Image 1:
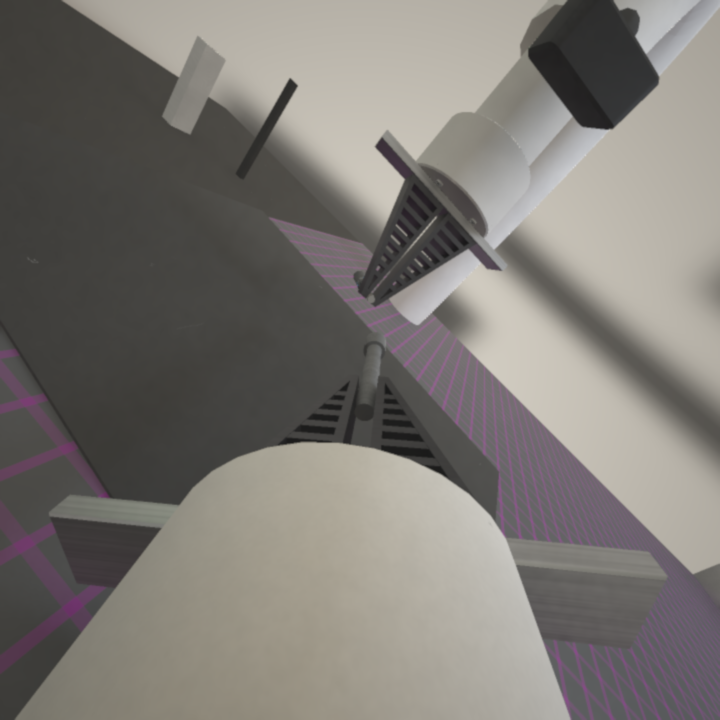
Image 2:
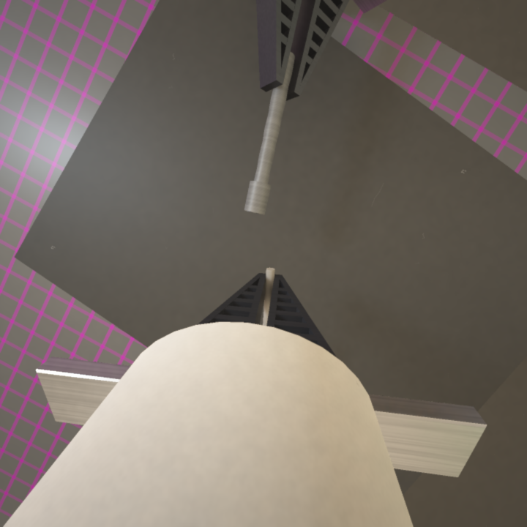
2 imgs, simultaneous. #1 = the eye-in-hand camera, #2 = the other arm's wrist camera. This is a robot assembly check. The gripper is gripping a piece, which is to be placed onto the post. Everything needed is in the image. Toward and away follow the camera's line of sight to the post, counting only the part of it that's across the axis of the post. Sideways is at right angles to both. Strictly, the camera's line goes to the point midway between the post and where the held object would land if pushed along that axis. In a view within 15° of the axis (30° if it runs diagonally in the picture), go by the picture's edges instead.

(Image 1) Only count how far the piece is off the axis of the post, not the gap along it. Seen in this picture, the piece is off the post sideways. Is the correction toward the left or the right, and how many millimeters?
Toward the right, 8.8 mm

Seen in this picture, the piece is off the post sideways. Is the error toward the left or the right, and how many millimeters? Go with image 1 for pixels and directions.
Toward the left, 8.8 mm

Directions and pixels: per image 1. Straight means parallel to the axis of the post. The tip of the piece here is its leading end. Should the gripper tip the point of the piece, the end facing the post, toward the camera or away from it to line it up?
Toward the camera

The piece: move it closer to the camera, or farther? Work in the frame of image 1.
Closer

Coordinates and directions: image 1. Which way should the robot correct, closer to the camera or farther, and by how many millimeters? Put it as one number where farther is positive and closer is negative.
-18.2 mm

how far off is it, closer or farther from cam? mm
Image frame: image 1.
farther, 18.2 mm

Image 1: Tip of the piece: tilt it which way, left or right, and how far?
9° to the left

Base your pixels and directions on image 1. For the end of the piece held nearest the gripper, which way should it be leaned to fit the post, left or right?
right

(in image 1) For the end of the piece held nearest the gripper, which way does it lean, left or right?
left
